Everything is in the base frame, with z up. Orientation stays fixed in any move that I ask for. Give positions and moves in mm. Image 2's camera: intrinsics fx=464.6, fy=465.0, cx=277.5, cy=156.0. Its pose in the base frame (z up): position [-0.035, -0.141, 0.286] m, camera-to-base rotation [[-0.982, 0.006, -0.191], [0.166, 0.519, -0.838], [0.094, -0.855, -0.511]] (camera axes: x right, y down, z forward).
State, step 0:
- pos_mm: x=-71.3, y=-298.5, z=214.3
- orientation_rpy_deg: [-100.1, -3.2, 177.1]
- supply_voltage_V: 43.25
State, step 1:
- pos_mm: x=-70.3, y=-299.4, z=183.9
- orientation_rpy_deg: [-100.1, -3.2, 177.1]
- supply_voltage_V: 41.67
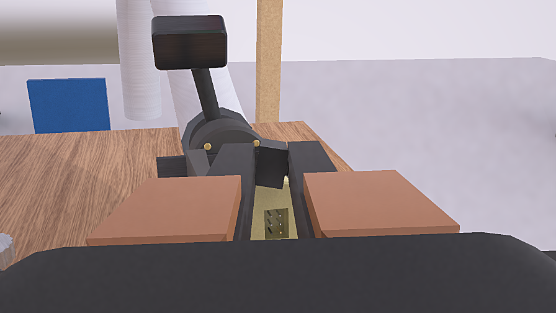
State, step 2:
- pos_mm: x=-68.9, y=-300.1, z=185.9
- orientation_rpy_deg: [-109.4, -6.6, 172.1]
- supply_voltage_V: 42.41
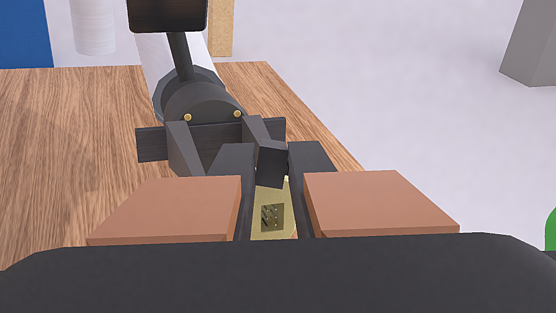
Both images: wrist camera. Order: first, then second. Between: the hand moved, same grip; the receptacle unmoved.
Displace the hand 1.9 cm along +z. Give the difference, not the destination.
x=0.0, y=0.0, z=19.0
